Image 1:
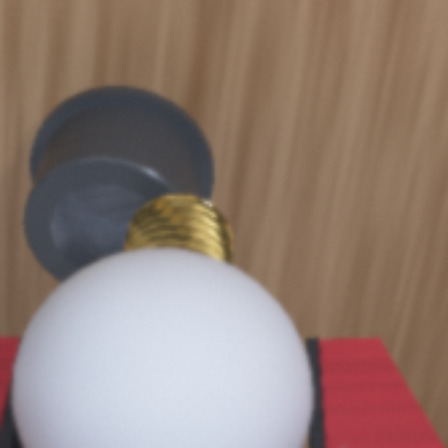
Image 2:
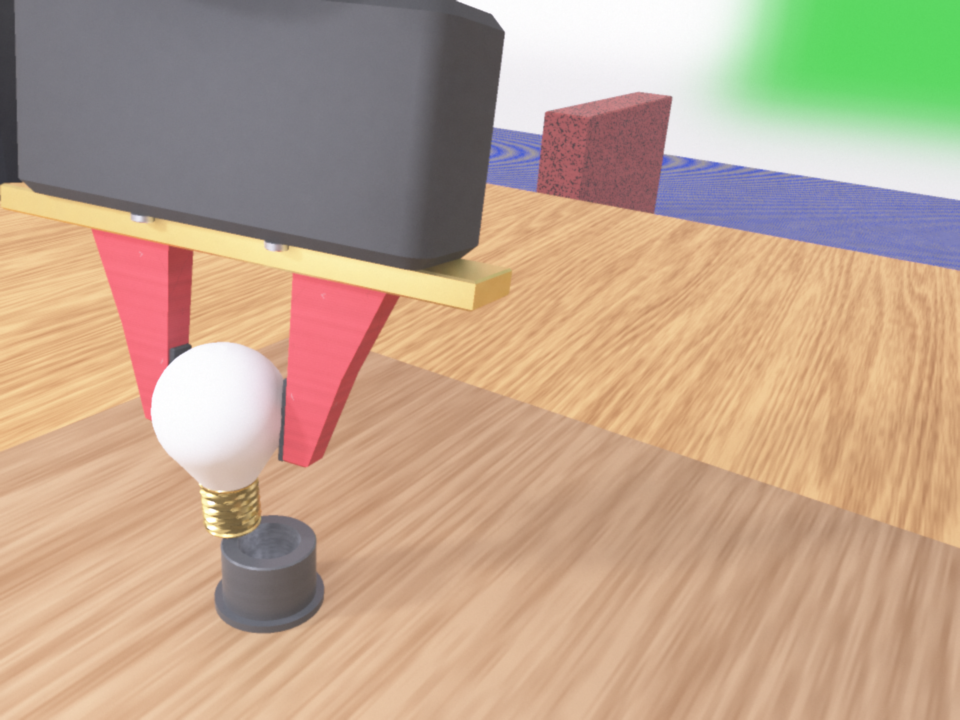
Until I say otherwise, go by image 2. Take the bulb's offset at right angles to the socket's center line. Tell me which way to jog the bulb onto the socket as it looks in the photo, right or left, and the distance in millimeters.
Right, 8 millimeters
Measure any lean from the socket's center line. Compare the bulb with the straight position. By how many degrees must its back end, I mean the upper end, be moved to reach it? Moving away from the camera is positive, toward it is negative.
+2°
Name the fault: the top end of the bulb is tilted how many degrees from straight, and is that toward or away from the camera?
2 degrees toward the camera
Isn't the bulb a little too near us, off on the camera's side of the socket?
No
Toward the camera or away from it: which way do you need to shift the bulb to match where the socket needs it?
Toward
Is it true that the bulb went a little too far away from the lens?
Yes
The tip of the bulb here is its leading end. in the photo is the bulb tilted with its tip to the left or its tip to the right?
right
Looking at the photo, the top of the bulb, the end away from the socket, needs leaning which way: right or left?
right
